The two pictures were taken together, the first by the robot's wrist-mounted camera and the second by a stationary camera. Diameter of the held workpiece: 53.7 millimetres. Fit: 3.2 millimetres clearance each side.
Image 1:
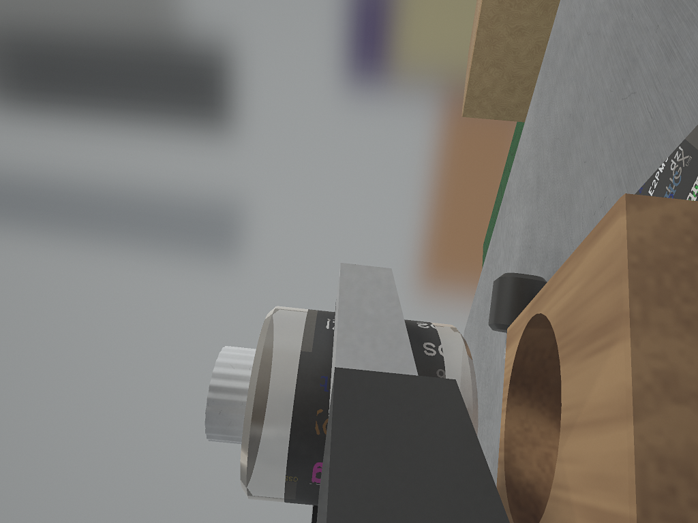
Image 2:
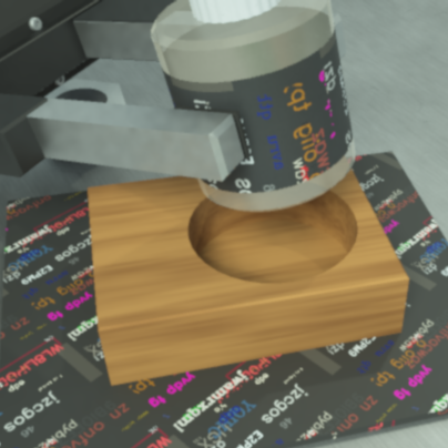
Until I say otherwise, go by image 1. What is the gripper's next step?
Swing the held workpiece's back end 4.9° toward the top of the picture and 11.0° away from the viewer, pivoting on its leading end. Move the held workpiece 3.8 mm toward the top of the picture and 2.4 mm toward the viewer. Then guide it straight in.
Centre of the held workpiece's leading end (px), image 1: (449, 415)
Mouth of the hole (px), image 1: (527, 416)
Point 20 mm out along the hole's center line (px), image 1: (456, 403)
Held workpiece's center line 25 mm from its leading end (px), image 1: (366, 406)
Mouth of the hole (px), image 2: (273, 225)
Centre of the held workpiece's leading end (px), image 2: (278, 169)
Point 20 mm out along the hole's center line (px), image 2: (272, 179)
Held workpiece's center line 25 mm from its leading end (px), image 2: (261, 102)
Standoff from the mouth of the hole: 21.4 mm
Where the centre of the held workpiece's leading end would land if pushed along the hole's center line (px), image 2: (278, 218)
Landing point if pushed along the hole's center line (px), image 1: (524, 429)
